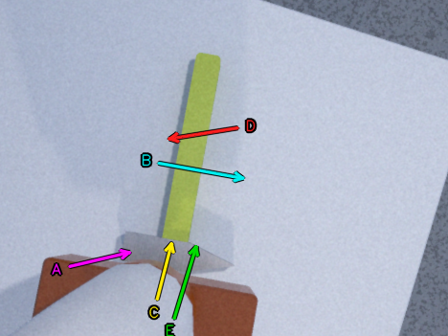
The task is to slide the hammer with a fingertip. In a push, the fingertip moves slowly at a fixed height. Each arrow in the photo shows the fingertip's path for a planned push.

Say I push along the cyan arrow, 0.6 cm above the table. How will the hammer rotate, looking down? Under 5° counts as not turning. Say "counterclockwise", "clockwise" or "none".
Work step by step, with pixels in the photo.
The push goes from [158, 163] to [242, 178].
In the photo, it goes mostly right.
The center of mass is at [171, 242].
The push's line passes above the center of mass.
Pushing right, above the center of mass, turns it clockwise.
Answer: clockwise
